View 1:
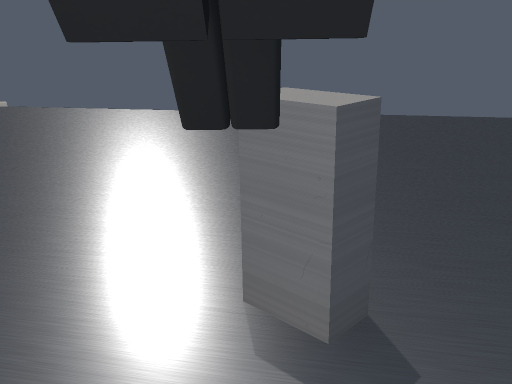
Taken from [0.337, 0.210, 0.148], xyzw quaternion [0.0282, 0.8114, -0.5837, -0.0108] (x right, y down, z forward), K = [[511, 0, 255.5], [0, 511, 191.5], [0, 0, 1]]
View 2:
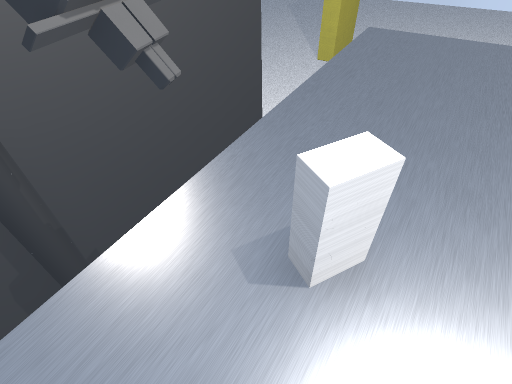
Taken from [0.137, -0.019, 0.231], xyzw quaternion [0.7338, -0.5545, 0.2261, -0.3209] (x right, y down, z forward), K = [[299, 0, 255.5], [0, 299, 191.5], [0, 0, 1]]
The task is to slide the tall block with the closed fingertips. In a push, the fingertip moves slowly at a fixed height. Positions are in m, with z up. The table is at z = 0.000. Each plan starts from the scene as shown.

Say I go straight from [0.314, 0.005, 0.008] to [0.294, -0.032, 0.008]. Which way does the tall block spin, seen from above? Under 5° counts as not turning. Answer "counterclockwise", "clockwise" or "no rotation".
counterclockwise

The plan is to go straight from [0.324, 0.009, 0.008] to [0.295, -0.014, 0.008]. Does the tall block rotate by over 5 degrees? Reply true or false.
true
